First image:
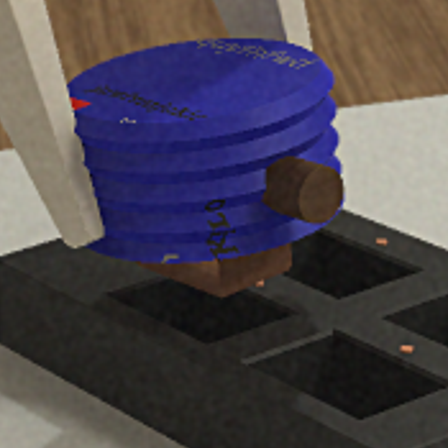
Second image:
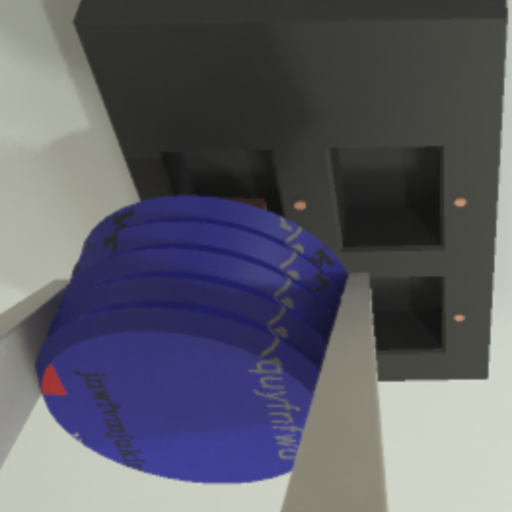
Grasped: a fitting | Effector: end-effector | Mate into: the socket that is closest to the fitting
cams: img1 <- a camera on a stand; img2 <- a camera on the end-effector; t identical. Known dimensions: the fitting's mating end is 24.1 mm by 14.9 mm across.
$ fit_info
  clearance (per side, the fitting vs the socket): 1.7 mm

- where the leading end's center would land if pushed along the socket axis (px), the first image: (213, 304)
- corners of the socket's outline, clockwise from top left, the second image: (158, 154), (269, 152), (289, 251), (191, 253)
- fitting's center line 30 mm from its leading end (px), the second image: (190, 397)
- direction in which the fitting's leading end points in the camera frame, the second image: [0.05, -0.69, 0.72]
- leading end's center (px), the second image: (232, 242)
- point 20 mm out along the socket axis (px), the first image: (197, 191)
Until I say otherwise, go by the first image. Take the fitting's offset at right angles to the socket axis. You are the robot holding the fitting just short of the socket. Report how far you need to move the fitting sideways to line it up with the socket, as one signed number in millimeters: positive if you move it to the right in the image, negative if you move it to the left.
-2.2 mm
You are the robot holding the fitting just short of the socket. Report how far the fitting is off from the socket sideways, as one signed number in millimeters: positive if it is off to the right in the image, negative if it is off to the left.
+2.2 mm
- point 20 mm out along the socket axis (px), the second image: (211, 302)
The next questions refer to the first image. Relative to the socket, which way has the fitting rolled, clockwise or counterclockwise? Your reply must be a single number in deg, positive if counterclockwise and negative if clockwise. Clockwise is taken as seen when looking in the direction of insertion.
0.0
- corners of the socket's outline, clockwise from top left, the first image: (109, 293), (193, 266), (294, 312), (207, 342)
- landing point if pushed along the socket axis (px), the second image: (237, 212)
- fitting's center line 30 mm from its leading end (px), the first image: (192, 96)
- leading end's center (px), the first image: (212, 268)
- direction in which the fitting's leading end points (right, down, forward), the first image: [0.16, 0.87, 0.46]
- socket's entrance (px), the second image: (228, 205)
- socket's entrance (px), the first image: (200, 303)
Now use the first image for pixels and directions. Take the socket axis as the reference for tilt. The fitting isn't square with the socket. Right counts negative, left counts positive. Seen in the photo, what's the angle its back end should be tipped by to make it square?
-5.1°
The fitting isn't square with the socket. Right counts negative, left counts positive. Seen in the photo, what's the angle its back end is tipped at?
5.1°
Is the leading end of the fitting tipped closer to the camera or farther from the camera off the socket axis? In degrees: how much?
0.0°
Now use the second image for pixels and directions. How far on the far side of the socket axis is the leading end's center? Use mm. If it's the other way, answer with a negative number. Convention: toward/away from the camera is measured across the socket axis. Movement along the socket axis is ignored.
1.4
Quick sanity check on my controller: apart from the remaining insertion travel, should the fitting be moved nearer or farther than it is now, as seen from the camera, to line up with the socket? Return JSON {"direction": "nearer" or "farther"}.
{"direction": "nearer"}
